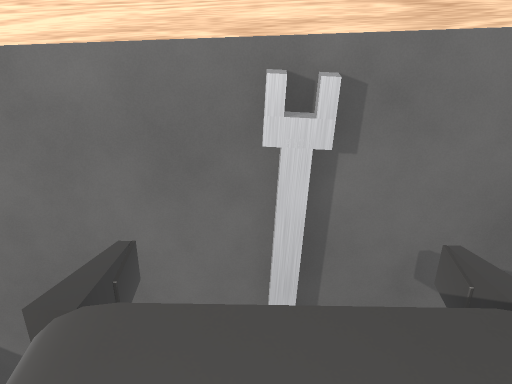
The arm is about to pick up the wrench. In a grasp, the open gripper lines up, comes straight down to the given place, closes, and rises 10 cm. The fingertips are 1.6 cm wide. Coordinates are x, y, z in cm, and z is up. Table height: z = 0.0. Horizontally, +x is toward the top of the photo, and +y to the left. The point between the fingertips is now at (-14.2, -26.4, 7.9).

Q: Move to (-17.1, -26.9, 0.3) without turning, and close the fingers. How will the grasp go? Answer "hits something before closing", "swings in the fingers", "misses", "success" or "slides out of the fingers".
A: success
